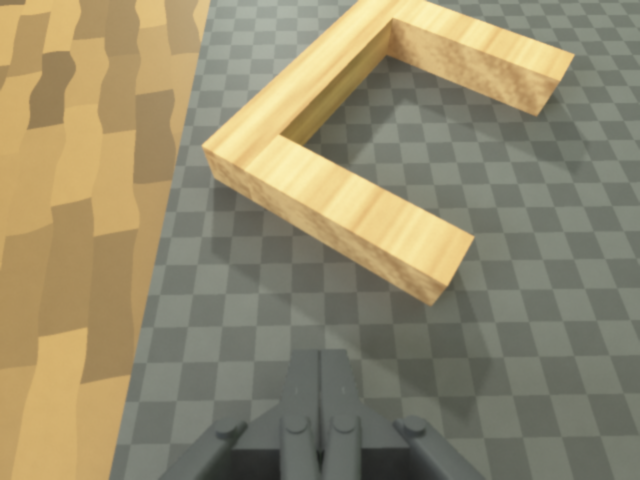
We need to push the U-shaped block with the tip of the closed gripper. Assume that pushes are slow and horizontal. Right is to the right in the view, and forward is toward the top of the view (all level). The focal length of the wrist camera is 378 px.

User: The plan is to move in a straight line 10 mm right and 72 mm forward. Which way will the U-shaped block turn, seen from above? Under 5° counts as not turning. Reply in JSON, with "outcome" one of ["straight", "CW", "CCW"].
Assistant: {"outcome": "straight"}

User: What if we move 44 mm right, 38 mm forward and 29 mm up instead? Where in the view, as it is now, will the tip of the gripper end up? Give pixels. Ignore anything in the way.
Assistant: (469, 228)
